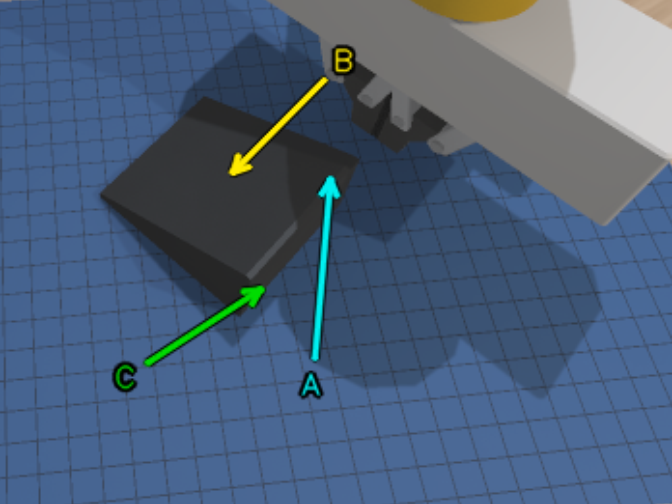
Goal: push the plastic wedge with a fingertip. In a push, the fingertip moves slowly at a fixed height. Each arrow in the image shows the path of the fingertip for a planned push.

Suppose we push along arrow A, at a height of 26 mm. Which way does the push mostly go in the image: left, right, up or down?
up

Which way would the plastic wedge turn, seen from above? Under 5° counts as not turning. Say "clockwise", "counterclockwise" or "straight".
counterclockwise
